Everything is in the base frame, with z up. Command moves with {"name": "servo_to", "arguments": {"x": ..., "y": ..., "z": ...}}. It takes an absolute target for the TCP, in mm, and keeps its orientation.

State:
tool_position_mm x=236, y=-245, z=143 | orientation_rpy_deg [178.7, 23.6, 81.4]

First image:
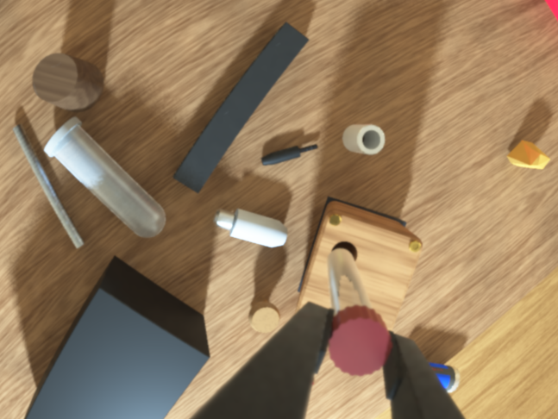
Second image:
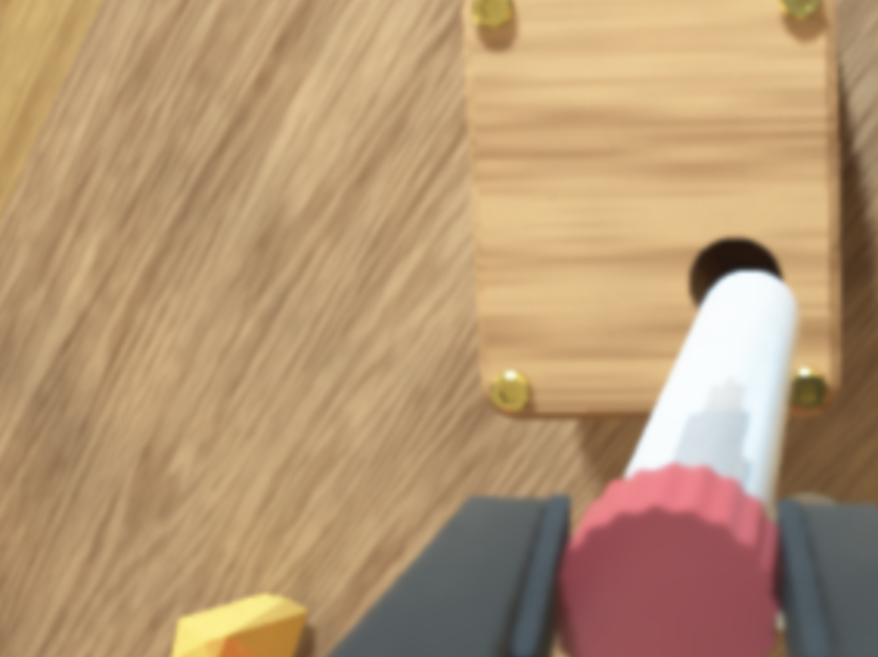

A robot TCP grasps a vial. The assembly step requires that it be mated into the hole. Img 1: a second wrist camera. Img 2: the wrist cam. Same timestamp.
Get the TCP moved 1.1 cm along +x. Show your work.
Now at x=236, y=-245, z=143
Move by x=11, y=0, z=0
x: 236 + 11 = 247
y: -245 + 0 = -245
z: 143 + 0 = 143
Answer: {"name": "servo_to", "arguments": {"x": 247, "y": -245, "z": 143}}
